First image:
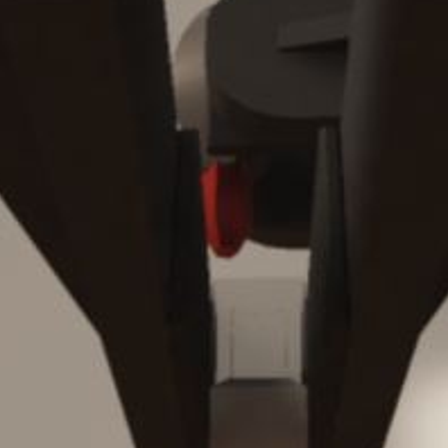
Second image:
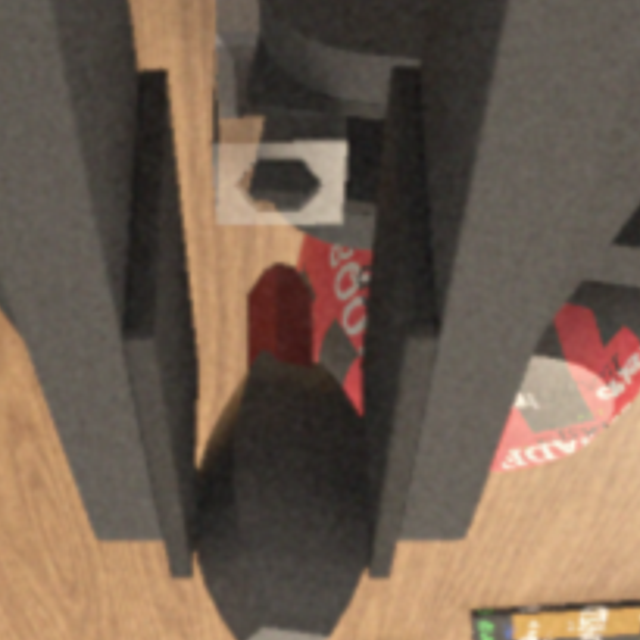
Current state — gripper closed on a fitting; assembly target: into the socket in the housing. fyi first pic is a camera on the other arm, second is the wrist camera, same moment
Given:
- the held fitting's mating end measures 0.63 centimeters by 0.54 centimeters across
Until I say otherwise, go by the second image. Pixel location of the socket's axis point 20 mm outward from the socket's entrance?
(279, 380)
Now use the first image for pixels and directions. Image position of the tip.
(225, 252)
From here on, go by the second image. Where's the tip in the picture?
(280, 272)
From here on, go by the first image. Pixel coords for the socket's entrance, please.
(258, 301)
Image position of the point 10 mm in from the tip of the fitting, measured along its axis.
(227, 179)
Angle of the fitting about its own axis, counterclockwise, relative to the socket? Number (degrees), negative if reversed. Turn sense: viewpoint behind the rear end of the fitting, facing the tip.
-22
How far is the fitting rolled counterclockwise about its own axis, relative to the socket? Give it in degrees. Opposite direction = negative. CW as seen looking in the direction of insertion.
-22
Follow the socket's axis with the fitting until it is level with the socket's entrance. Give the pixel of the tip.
(224, 300)
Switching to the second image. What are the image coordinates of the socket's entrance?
(279, 185)
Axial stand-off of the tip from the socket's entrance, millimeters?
6.3 mm
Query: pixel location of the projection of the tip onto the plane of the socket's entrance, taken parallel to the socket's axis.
(280, 216)
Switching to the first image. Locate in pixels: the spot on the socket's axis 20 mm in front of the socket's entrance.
(259, 154)
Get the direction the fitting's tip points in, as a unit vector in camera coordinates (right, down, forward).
[-0.02, 0.96, -0.29]
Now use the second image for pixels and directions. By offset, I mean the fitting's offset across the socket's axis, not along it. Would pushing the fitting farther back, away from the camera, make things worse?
Yes
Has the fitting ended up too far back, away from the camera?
Yes
